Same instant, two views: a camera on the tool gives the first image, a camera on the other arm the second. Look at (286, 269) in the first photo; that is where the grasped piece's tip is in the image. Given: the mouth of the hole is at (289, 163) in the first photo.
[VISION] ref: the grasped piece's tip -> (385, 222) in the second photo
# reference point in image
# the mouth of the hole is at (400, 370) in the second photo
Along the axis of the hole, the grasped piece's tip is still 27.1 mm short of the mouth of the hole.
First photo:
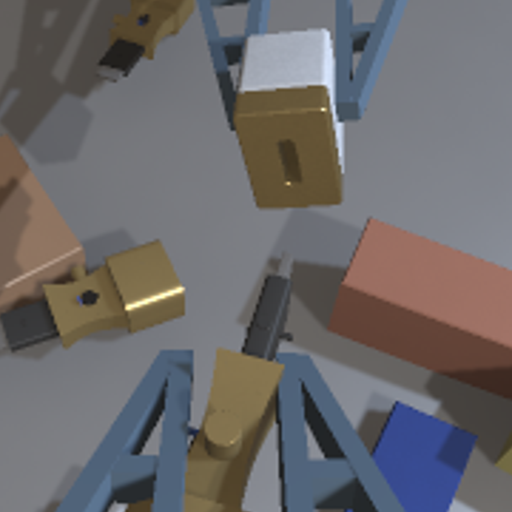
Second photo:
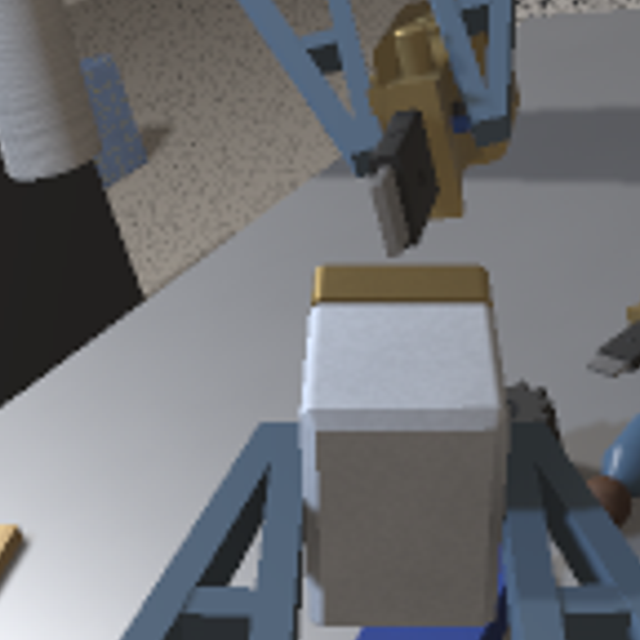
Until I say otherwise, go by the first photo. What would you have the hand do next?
Tilt the grasped piece's back end 11° right and 4° towards the camera, pivoting on its tip. Turn it 14° counterclockwise, as seen from its back end. Move the grasped piece 0.8 mm left and 3.3 mm away from the camera. Then slide it straight in.
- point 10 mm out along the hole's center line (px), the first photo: (286, 203)
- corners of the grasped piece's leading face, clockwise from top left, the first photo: (283, 251), (293, 254), (289, 286), (279, 284)
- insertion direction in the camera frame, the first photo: [0.11, -0.71, 0.69]
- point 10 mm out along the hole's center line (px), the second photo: (399, 319)
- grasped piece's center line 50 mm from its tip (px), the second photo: (447, 83)
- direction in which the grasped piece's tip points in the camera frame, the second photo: [-0.20, 0.36, -0.91]
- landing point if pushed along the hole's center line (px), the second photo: (385, 346)
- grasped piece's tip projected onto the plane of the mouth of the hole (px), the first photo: (295, 151)
